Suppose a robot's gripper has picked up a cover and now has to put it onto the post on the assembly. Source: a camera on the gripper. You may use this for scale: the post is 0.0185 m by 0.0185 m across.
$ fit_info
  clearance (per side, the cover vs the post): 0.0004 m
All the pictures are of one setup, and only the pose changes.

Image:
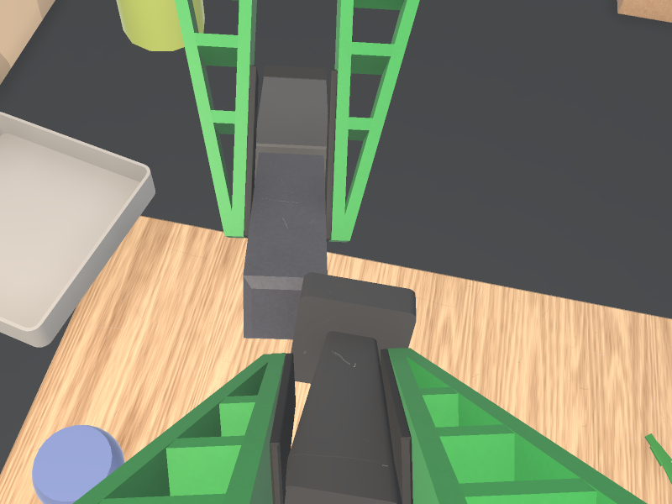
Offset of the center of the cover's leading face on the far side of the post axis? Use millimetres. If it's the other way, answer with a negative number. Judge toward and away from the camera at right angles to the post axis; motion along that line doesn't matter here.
+1.3
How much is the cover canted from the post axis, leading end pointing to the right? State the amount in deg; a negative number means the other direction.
+6
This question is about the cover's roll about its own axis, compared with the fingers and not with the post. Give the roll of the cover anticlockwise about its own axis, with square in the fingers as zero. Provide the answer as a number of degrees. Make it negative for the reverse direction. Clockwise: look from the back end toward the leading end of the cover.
-11
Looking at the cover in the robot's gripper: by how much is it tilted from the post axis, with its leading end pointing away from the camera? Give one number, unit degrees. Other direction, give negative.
+2
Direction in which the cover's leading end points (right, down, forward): [0.07, -0.56, 0.83]

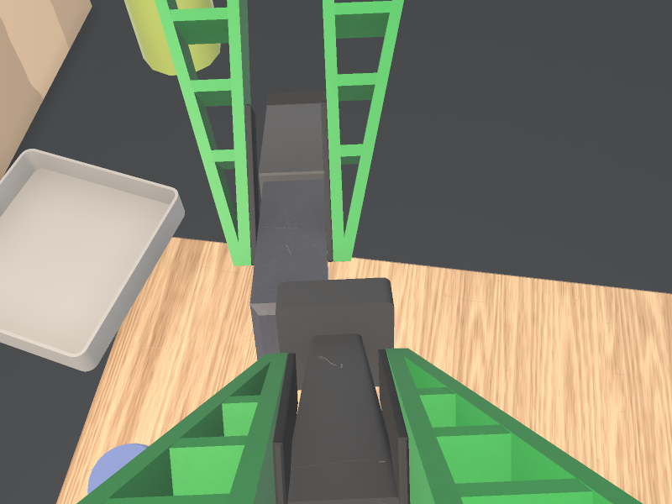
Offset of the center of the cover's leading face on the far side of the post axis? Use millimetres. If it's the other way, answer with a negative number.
-11.1
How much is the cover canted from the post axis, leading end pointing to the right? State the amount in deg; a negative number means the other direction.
0
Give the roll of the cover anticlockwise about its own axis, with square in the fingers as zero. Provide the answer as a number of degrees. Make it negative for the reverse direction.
0
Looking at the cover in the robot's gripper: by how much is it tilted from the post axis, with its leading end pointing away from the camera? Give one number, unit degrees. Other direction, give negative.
0
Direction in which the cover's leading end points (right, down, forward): [-0.03, -0.58, 0.81]

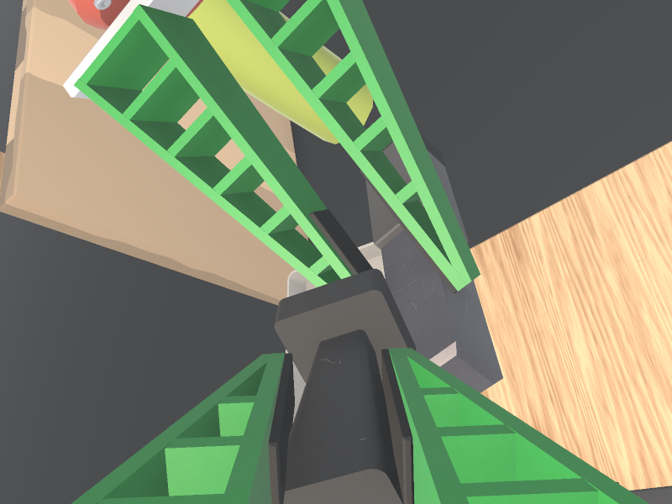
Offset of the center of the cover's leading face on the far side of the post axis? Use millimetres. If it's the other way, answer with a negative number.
-26.7
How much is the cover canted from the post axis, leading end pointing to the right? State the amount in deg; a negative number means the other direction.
+3
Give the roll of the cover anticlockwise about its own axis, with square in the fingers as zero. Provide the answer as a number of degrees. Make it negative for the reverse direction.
+21
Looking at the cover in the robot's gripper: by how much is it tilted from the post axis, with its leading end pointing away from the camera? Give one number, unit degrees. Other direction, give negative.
+6
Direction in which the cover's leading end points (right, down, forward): [0.04, -0.50, 0.86]
